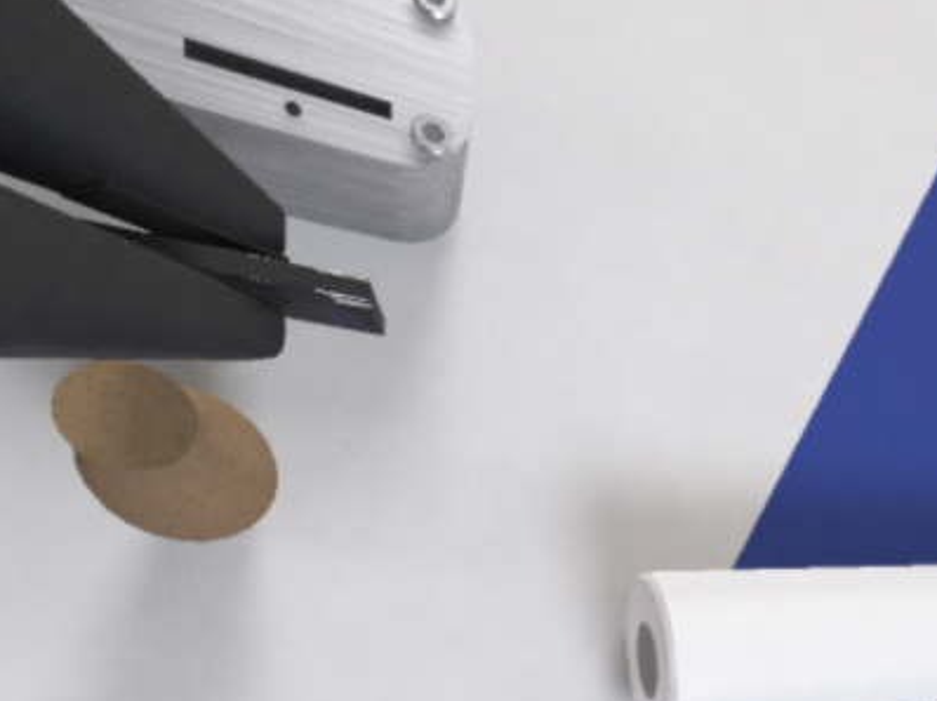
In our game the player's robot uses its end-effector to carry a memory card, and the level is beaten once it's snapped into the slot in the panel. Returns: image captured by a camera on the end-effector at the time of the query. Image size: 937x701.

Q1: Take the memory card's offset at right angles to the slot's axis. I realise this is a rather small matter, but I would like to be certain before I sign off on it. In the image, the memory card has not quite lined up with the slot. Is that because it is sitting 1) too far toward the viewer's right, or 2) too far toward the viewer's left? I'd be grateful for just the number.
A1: 2

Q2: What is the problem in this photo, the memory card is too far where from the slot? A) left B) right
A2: A

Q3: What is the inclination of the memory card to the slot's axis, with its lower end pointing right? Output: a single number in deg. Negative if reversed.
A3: 4

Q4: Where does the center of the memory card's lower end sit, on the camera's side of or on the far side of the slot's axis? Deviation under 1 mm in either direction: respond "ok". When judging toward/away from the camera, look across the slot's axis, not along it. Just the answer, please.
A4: Camera's side

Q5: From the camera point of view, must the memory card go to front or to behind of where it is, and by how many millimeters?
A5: To behind, 41.9 mm

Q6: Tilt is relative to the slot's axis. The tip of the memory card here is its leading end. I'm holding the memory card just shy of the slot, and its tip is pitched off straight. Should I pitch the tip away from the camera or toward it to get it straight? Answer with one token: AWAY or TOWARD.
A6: TOWARD

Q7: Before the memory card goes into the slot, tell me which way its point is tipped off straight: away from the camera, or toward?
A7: Away
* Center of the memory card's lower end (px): (265, 305)
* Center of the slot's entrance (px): (293, 81)
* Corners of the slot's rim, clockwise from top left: (183, 36), (392, 102), (392, 120), (183, 56)
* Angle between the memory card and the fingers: 50°
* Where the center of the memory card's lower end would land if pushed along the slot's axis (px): (291, 373)
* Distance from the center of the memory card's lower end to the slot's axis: 42.9 mm
